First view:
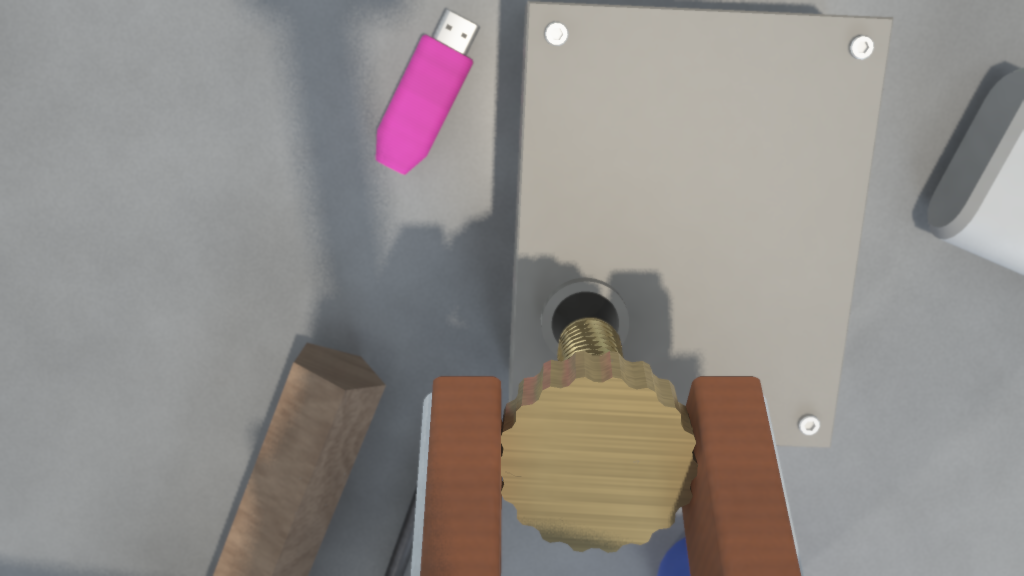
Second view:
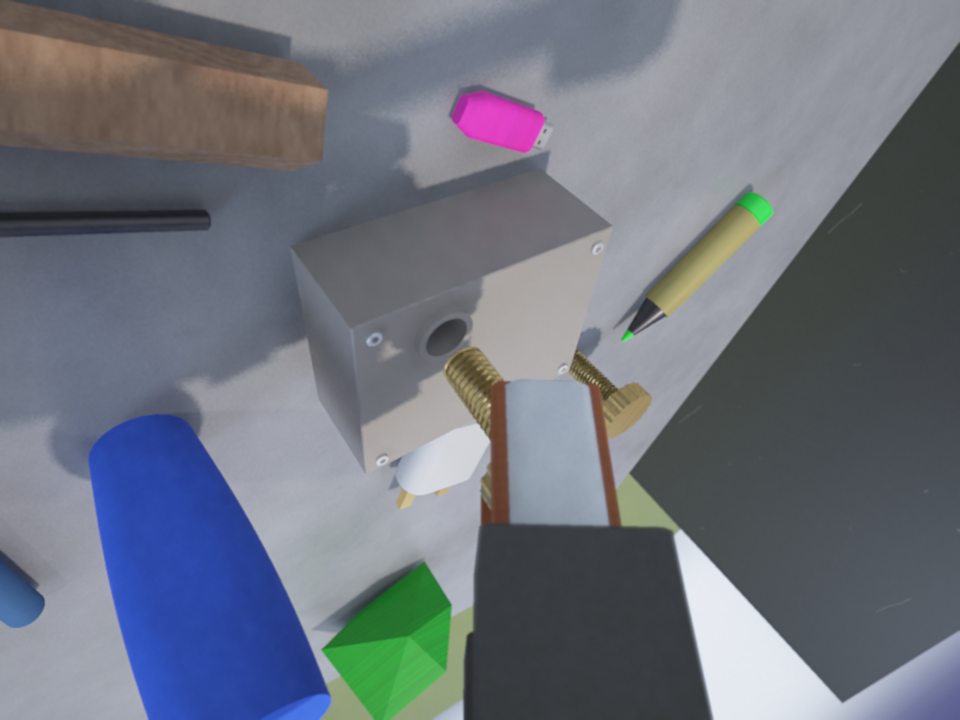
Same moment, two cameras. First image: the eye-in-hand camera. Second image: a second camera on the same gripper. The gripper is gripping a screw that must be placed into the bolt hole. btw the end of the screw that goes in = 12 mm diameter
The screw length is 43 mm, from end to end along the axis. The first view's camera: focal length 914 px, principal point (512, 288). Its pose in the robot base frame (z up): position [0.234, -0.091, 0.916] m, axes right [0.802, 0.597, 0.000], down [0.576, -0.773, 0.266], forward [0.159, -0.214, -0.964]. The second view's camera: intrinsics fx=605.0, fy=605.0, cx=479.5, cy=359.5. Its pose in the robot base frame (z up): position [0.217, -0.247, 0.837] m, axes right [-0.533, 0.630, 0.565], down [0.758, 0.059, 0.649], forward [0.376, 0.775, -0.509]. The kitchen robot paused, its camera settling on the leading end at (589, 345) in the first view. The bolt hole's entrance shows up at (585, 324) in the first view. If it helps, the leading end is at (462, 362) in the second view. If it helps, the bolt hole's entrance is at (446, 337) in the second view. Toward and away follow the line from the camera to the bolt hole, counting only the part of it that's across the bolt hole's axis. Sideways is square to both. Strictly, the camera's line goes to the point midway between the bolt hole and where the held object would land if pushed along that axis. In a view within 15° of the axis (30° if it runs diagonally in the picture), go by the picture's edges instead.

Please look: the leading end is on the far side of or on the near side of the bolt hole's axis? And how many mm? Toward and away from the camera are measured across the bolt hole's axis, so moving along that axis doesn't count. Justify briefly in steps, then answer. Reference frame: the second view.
The second view: leading end at (462, 362), bolt hole at (446, 337)
The first view: leading end at (589, 345), bolt hole at (585, 324)
Let g be the gap along the axis, d the offset away from the second view's camera, and s the offset to the right in the second view
s ≈ -1.1 mm
In the second view it looks 7.6 mm out along the axis: 0.83 g + 0.56 d = 7.6
In the first view it looks -0.3 mm across the axis (right is positive): 0.98 d - 0.19 s = -0.3
Solving: g = 9.5 mm, d = -0.5 mm
Answer: 0.5 mm to the near side
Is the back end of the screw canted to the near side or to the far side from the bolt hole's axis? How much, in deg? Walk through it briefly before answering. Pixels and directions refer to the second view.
If it were straight, the screw would be seen about 59° from end-on
It's seen about 54° from end-on
Its back end leans 59 - 54 = 5° to the near side, so its leading end points to the far side
Answer: 5° to the near side
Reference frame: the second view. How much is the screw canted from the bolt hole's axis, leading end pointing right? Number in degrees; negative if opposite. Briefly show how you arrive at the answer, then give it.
Leading end at (462, 362)
10 mm back along its center line: (481, 388)
If it were straight, that would be at (484, 388)
The difference has a component of 2.0 px left
At about 3.97 px/mm, that's 2.0 / 3.97 = 0.5 mm
Its back end leans asin(0.5 / 10) = 3° that way, so its leading end points right
Answer: 3
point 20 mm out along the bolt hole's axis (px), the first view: (594, 358)
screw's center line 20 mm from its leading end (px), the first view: (592, 394)
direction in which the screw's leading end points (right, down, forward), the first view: [0.05, -0.35, 0.94]
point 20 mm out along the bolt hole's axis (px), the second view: (489, 387)
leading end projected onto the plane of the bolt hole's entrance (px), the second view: (442, 339)
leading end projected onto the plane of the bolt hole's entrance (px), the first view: (585, 330)
